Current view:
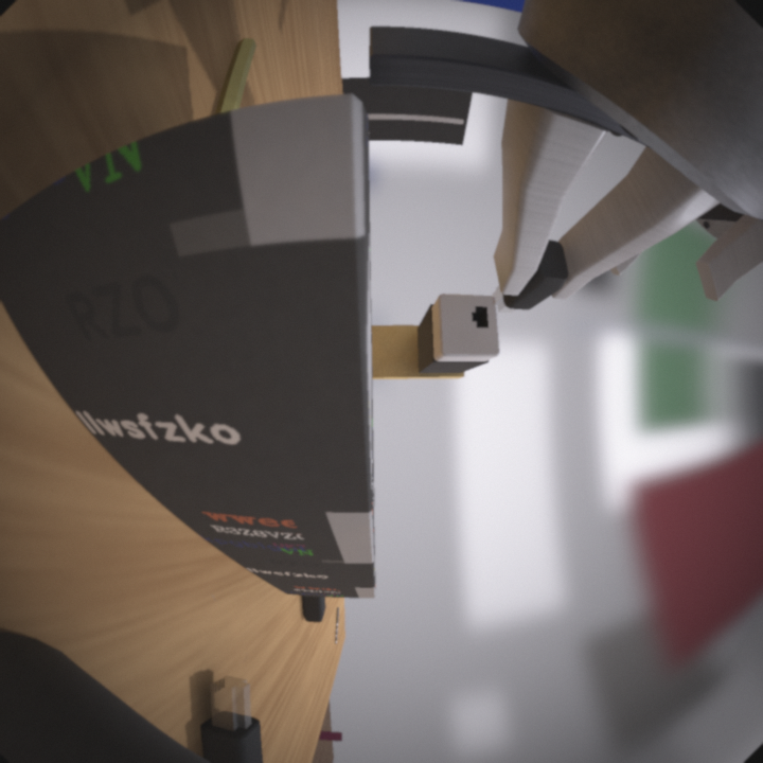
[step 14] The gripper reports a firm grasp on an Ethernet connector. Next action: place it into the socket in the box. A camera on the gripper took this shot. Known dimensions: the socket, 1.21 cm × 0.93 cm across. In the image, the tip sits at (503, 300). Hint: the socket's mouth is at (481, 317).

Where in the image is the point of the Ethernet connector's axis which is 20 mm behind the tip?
(521, 285)
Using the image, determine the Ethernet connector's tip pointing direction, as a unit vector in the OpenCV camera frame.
[-0.01, 0.08, 1.00]
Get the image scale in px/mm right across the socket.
1.7
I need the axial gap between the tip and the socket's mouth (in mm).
29
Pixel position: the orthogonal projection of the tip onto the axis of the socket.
(501, 300)
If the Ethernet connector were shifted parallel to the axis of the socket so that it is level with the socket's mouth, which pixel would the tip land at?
(483, 317)
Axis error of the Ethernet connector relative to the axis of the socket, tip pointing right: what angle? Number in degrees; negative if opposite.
0
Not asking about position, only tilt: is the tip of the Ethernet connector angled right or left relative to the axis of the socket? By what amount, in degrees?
0°
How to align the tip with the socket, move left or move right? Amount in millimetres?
1 mm left
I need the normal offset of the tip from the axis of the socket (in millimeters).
1
